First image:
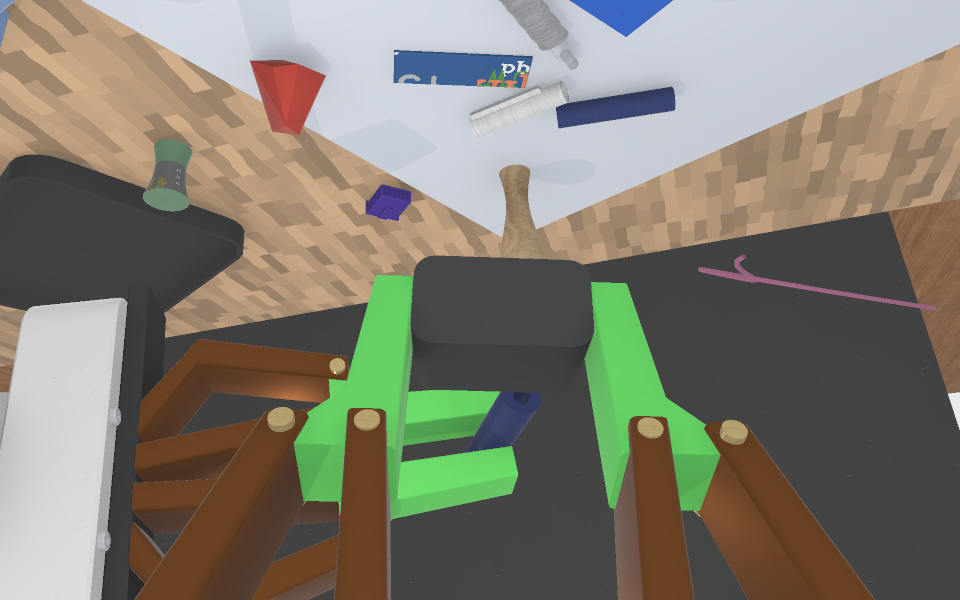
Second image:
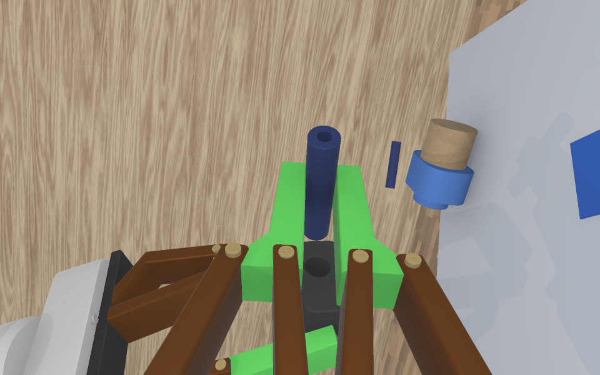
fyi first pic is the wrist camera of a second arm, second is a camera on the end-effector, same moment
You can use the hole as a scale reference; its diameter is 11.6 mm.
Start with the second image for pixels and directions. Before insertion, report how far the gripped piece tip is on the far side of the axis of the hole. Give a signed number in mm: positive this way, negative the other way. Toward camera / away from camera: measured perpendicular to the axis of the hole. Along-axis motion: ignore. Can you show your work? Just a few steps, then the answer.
The second image: tip at x=315, y=229, hole at x=317, y=266
The first image: tip at x=521, y=395, hole at x=509, y=358
Let g be the gap along the axis, d the offset away from the second image's camera, and s the offset to the right in the second image
s ≈ -3.6 mm
In the second image it looks 15.0 mm out along the axis: 0.69 g + 0.72 d + 0.01 s = 15.0
In the first image it looks 4.9 mm across the axis (right is positive): 0.89 d - 0.46 s = 4.9
Solving: g = 18.0 mm, d = 3.6 mm
Answer: 3.6
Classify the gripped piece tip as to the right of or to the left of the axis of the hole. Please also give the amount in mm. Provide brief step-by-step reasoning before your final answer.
Tip at x=315, y=229, hole at x=317, y=266
Gap along the axis ≈ 17.9 mm
Pushed straight in, it lands at x=310, y=259
Its miss has a component of 8.4 px left
Scale that way ≈ 2.3 px/mm
Offset = 8.4 / 2.3 = 3.7 mm
Answer: 3.7 mm left
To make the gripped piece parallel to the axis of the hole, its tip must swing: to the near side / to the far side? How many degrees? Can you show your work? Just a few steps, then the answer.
If it were straight, the gripped piece would be seen about 48° from end-on
It's seen about 34° from end-on
Its back end leans 48 - 34 = 14° to the near side, so its tip points to the far side
Answer: 14 degrees to the near side
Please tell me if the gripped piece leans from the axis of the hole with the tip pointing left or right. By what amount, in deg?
2 degrees right
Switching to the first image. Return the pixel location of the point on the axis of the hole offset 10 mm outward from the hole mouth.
x=506, y=375
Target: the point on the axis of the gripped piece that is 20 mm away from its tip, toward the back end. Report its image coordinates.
x=500, y=428
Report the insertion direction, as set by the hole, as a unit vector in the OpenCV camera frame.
[0.04, -0.50, -0.86]
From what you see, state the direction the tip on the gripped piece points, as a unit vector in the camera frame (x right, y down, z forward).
[0.27, -0.58, -0.77]
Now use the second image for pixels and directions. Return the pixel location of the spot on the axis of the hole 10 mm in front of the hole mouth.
x=320, y=250
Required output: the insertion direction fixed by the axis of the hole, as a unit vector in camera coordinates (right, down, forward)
[-0.11, 0.79, 0.60]
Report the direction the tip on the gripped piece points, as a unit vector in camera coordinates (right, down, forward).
[-0.03, 0.62, 0.78]
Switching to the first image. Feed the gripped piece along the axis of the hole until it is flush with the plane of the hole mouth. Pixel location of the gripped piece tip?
x=528, y=367
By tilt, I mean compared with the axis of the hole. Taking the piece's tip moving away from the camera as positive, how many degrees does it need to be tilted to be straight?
-9°
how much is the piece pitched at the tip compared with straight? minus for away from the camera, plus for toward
-9°
